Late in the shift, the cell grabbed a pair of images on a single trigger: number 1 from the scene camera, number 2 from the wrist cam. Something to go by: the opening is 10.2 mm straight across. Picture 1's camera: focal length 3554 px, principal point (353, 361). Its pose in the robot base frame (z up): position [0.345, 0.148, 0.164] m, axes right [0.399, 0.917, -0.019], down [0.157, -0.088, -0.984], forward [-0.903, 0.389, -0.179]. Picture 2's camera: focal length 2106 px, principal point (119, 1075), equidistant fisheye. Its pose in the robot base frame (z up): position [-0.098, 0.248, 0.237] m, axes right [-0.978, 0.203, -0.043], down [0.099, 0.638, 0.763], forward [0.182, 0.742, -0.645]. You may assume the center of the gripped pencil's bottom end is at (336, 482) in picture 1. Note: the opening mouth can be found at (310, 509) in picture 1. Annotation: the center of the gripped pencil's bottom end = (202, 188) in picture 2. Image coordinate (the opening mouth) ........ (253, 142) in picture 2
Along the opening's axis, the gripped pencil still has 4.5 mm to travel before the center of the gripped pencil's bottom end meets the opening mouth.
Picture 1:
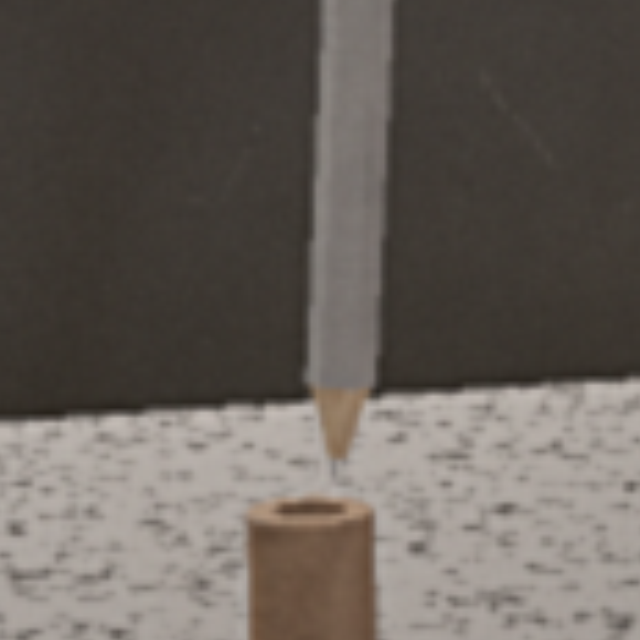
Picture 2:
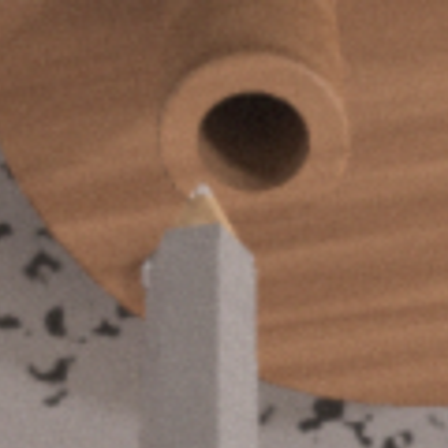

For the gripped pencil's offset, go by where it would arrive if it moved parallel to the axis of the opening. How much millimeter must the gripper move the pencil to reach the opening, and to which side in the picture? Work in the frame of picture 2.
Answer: 4.5 mm to the right
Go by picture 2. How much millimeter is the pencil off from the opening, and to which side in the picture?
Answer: 4.5 mm to the left
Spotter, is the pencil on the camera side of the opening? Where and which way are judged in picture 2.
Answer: No
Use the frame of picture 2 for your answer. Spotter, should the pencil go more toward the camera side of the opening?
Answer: Yes
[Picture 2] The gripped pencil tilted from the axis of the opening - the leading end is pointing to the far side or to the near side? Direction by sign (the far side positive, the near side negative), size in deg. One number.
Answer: -4
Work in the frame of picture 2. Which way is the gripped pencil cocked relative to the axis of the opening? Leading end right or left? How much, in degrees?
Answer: 0°
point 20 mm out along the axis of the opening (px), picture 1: (307, 364)
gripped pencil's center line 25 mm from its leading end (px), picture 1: (344, 298)
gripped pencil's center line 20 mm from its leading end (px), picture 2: (200, 307)
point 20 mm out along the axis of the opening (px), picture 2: (255, 240)
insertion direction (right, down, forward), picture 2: [0.04, -0.76, 0.64]
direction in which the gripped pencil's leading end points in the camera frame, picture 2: [0.04, -0.80, 0.59]
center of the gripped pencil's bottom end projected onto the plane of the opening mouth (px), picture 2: (202, 167)
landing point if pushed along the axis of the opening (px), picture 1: (337, 515)
